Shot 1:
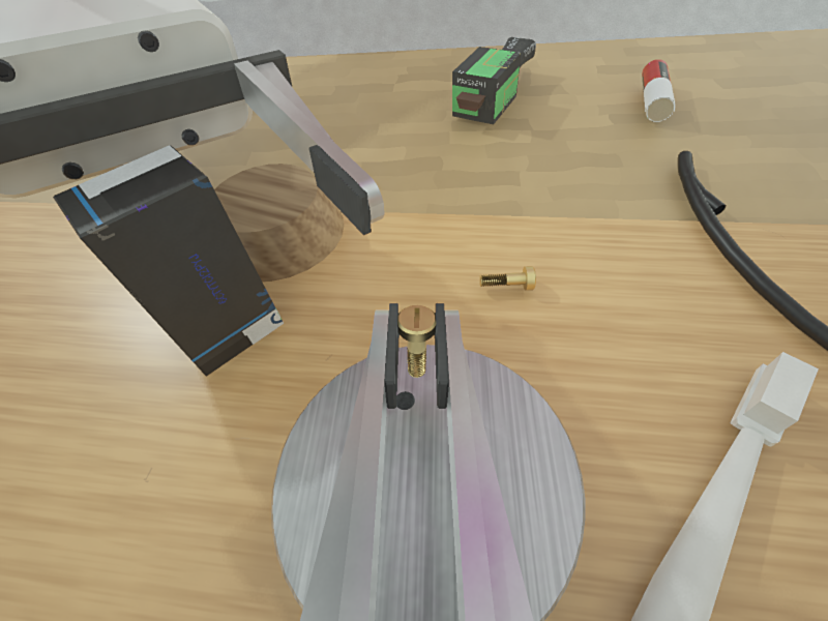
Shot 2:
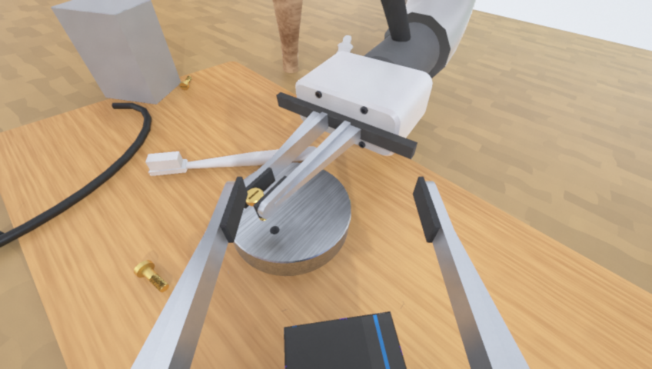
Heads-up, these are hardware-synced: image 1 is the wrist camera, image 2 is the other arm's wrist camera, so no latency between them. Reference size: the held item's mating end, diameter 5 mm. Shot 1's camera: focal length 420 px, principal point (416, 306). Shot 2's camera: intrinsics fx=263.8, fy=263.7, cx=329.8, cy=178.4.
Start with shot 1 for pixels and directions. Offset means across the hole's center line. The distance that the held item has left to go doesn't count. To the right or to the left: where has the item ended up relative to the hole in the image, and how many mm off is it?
To the right, 5 mm
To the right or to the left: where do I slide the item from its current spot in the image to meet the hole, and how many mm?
To the left, 5 mm
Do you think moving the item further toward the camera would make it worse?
No
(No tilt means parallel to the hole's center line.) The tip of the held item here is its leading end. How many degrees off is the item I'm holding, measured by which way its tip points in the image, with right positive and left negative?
-4.5°
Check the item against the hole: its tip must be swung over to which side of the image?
Right
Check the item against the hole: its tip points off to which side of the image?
Left
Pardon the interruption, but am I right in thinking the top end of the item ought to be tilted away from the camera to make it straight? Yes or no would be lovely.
No
